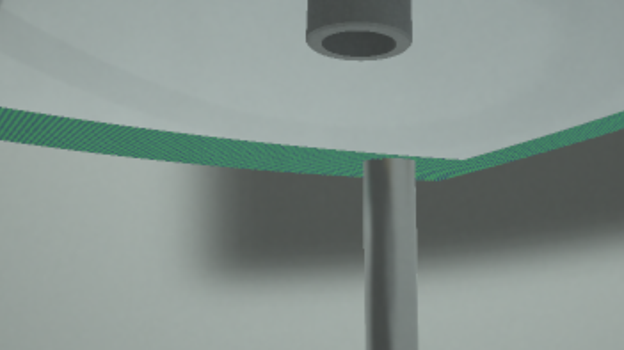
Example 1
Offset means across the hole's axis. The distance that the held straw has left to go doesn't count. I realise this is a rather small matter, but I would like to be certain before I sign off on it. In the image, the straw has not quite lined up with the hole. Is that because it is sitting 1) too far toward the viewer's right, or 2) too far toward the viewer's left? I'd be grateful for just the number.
1
